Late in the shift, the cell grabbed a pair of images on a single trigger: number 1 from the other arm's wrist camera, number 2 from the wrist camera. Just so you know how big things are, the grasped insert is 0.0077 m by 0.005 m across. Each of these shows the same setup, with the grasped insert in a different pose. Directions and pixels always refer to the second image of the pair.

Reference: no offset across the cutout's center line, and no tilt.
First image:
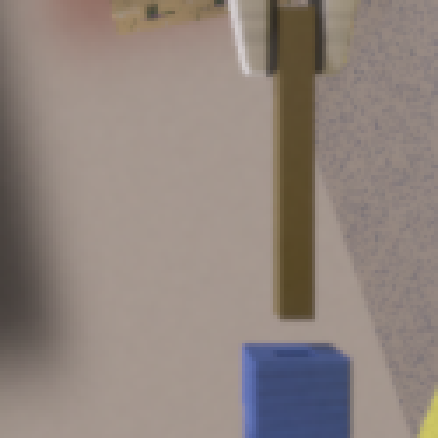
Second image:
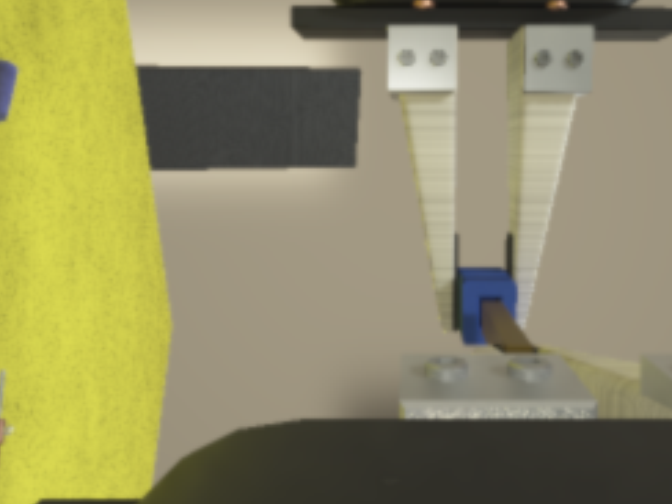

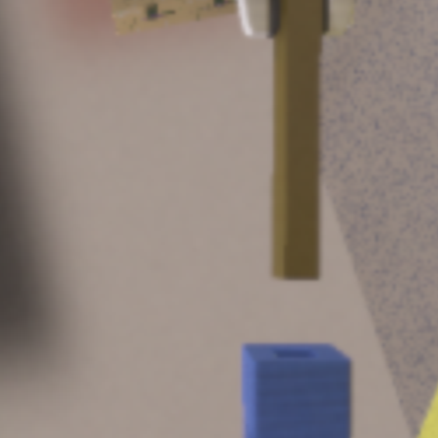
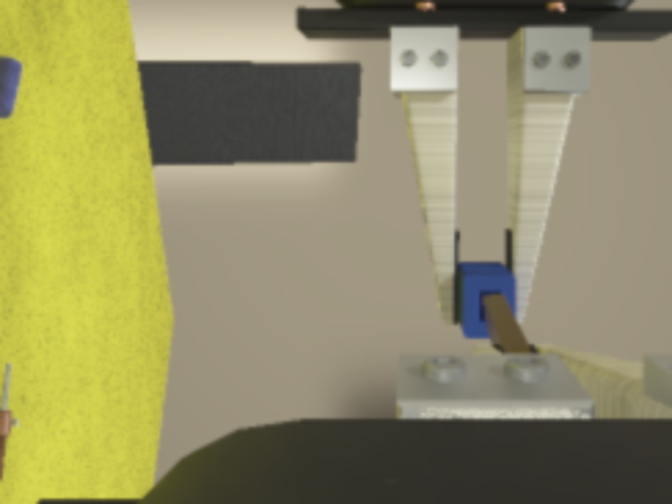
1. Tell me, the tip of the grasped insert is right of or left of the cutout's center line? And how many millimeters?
0 mm
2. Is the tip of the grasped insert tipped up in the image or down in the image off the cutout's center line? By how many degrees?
up, 3°
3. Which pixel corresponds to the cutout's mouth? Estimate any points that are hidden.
[489, 306]
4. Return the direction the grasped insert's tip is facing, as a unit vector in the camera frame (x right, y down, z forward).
[0.01, -0.07, 1.00]

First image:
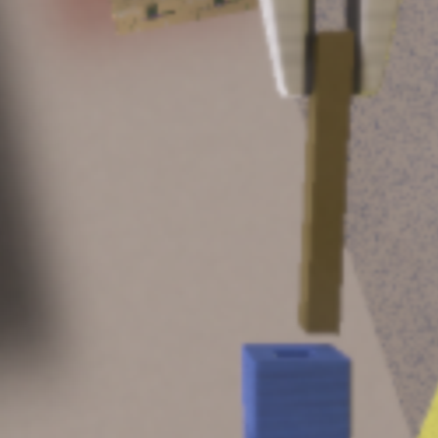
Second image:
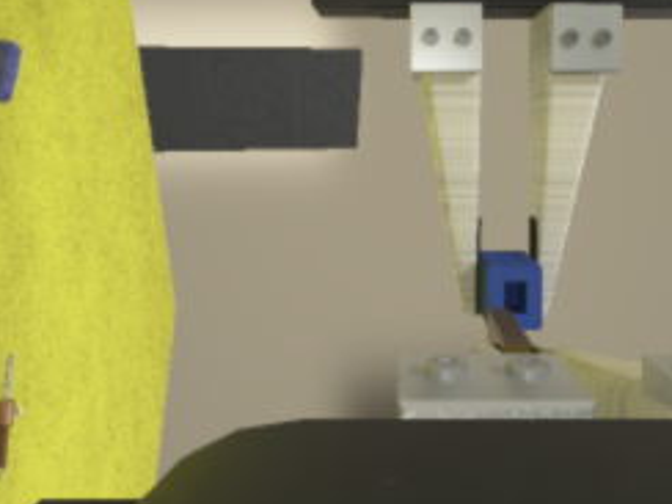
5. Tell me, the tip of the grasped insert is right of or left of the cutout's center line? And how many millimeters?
left, 5 mm
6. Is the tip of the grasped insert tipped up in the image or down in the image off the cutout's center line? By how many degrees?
down, 4°
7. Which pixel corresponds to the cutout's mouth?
[514, 298]
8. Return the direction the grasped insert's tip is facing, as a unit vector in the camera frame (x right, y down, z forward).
[0.02, 0.02, 1.00]

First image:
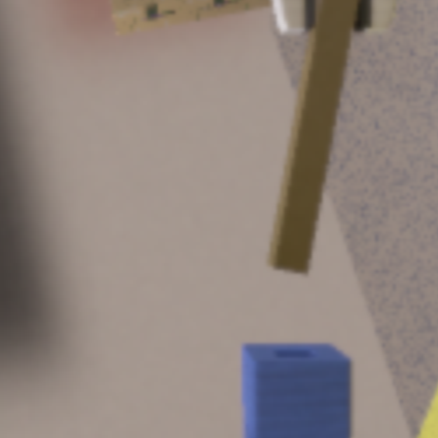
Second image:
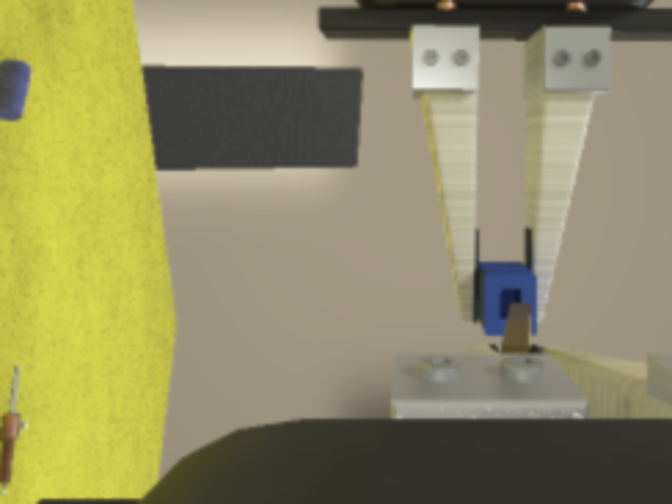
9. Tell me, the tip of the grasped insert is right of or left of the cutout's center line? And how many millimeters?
right, 1 mm
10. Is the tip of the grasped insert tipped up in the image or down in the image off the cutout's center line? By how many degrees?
0°
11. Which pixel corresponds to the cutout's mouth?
[510, 304]
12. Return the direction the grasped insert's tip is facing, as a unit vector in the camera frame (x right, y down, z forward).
[0.17, -0.02, 0.99]

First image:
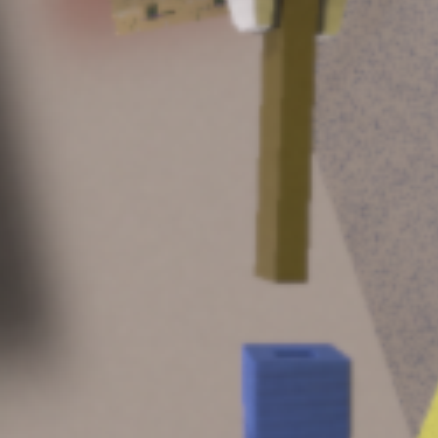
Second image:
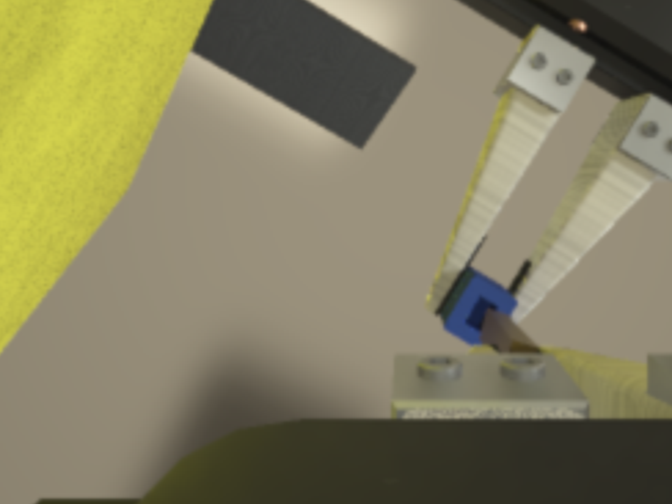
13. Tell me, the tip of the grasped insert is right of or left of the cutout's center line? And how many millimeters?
right, 2 mm
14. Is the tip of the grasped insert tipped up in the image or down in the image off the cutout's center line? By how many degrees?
down, 3°
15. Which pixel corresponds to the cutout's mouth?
[480, 315]
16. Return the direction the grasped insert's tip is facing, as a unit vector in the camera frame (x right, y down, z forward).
[-0.01, 0.04, 1.00]
